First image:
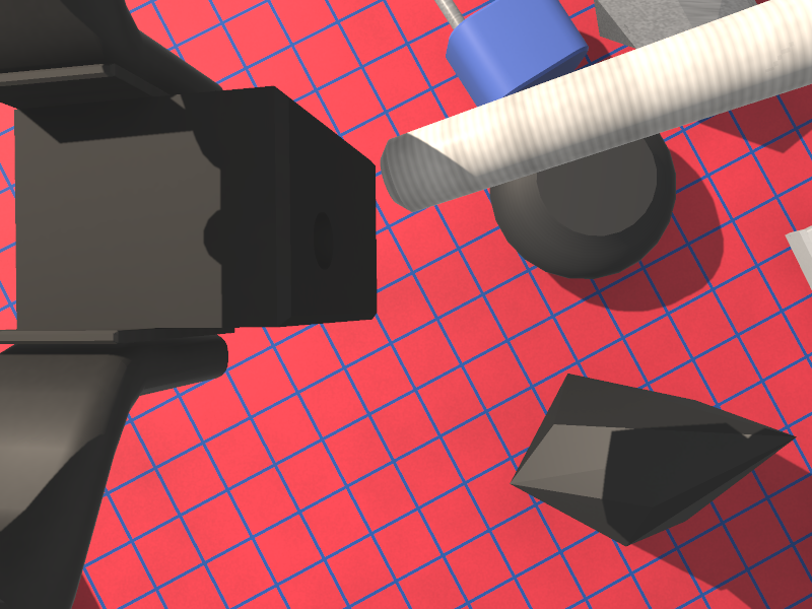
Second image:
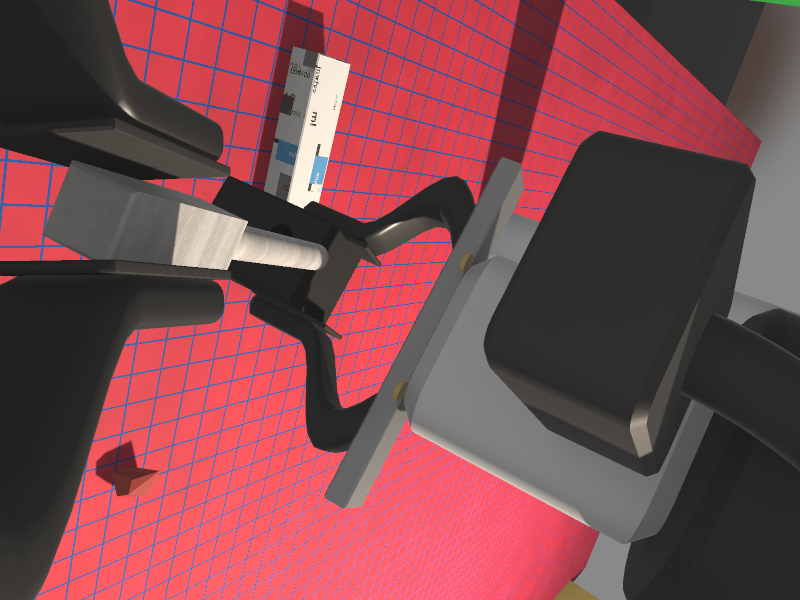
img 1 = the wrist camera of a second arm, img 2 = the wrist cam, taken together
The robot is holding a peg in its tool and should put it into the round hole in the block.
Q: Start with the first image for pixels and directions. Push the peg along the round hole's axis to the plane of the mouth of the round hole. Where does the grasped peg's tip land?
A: (253, 187)
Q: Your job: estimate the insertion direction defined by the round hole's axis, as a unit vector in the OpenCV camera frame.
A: [-0.98, 0.01, 0.22]
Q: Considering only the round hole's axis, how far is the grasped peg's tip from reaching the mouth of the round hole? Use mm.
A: 11.2 mm
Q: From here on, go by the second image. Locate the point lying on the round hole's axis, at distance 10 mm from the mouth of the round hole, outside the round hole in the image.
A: (264, 220)
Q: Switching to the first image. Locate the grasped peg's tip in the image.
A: (391, 179)
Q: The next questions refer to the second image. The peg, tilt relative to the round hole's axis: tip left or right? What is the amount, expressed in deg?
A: 1° right
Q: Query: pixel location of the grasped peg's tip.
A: (317, 257)
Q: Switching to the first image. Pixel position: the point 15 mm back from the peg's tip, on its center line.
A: (590, 111)
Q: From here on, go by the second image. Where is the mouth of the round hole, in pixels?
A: (280, 235)
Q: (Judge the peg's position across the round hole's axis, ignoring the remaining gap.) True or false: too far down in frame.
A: True
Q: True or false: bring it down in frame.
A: False
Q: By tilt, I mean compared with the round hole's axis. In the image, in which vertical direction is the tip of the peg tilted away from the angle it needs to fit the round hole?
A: Up
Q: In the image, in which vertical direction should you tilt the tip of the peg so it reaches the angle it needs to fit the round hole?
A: Down
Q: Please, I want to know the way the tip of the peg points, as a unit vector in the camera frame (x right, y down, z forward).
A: [0.20, 0.00, 0.98]
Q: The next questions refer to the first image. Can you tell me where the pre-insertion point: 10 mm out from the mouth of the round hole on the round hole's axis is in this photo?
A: (418, 237)
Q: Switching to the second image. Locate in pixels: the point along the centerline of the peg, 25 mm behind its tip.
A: (271, 248)
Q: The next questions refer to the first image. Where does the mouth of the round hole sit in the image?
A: (323, 241)
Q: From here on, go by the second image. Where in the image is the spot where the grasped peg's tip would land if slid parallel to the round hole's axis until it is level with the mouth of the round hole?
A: (331, 273)
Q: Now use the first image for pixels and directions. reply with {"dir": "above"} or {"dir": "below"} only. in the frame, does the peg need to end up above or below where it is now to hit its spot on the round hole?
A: {"dir": "below"}
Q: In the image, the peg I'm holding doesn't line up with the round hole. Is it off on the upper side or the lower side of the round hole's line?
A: upper
